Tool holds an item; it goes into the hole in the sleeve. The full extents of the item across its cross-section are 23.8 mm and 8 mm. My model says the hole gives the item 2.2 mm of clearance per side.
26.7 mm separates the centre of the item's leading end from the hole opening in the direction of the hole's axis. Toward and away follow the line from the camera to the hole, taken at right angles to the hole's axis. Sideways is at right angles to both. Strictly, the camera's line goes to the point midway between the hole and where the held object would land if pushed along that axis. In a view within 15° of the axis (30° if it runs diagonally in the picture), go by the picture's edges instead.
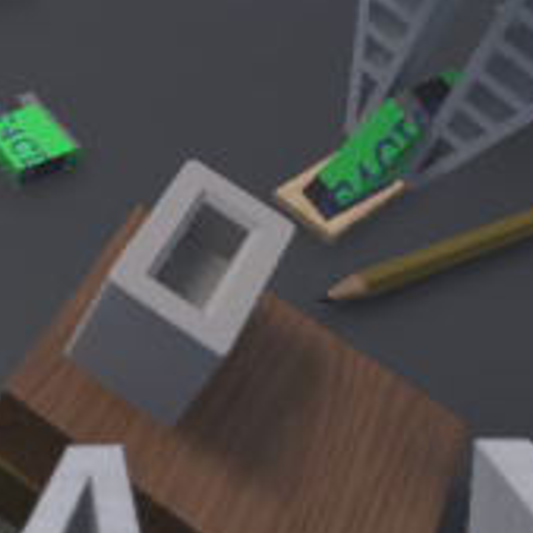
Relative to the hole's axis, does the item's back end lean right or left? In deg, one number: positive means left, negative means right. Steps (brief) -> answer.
Leading end at (346, 188)
30 mm back along its center line: (433, 101)
If it were straight, that would be at (418, 93)
The difference has a component of 17.2 px right
At about 5.53 px/mm, that's 17.2 / 5.53 = 3.1 mm
Its back end leans asin(3.1 / 30) = 6° that way, so its leading end points left
Answer: -6
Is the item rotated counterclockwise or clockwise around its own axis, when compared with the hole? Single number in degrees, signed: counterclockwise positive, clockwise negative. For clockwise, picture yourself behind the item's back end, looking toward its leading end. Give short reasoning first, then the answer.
Across its leading end, its midline runs from (334, 174) to (359, 204)
Matched to the hole, that would run from (330, 177) to (362, 200)
So it's rolled about 21° clockwise
Answer: -21
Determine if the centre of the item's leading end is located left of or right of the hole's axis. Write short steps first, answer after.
Leading end at (346, 188), hole at (207, 249)
Gap along the axis ≈ 26.7 mm
Pushed straight in, it lands at (292, 261)
Its miss has a component of 76.3 px right
Scale that way ≈ 4.7 px/mm
Offset = 76.3 / 4.7 = 16.2 mm
Answer: right
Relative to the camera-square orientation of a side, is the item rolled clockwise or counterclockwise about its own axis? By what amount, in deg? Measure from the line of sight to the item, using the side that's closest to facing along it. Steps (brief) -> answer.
Across its leading end, its midline runs from (334, 174) to (359, 204)
Square to the camera, that would run from (332, 175) to (361, 202)
So it's rolled about 11° clockwise
Answer: 11° clockwise
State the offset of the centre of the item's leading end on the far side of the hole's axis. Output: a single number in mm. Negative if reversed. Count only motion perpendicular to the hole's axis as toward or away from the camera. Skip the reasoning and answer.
12.4
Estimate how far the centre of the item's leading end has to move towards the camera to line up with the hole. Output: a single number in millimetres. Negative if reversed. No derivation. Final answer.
12.4
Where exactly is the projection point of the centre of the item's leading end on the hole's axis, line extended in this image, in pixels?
(256, 174)
